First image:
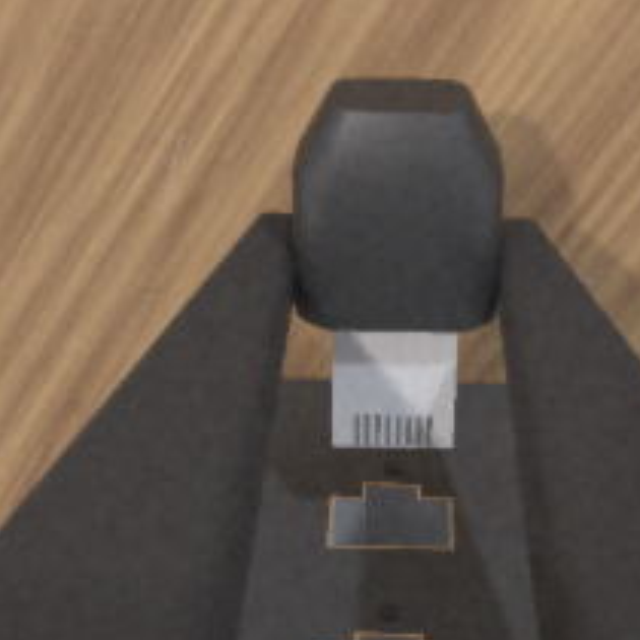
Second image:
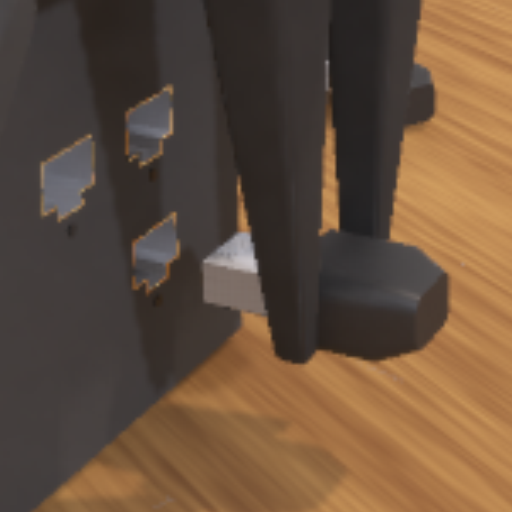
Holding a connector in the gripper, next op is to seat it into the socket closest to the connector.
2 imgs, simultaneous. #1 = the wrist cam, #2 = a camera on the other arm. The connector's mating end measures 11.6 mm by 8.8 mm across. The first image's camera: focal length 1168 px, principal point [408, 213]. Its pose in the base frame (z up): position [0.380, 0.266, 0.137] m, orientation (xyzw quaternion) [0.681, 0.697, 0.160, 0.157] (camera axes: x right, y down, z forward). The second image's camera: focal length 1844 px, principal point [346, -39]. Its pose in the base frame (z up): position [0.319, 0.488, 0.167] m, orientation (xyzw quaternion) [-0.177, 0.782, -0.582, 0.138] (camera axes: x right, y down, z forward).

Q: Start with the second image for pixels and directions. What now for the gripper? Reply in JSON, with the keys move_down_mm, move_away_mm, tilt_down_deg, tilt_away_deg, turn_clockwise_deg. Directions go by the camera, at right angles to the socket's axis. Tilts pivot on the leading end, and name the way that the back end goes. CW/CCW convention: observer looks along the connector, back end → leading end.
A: {"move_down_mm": -0.2, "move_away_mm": -0.1, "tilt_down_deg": 0, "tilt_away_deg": 0, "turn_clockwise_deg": 0}
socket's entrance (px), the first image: [391, 522]
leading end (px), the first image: [393, 428]
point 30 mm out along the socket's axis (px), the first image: [396, 268]
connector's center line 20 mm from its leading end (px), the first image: [396, 250]
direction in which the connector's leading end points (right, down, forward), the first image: [-0.02, 0.90, 0.44]
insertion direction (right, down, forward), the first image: [-0.02, 0.90, 0.44]
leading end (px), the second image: [220, 265]
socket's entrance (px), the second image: [155, 250]
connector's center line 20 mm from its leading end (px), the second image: [338, 290]
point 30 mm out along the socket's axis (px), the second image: [328, 287]
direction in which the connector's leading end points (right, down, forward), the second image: [-0.90, -0.12, 0.42]
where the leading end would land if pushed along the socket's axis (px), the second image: [155, 251]
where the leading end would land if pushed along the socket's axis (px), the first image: [391, 520]
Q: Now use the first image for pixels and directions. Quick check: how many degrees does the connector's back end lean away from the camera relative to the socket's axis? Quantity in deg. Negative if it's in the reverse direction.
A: 0
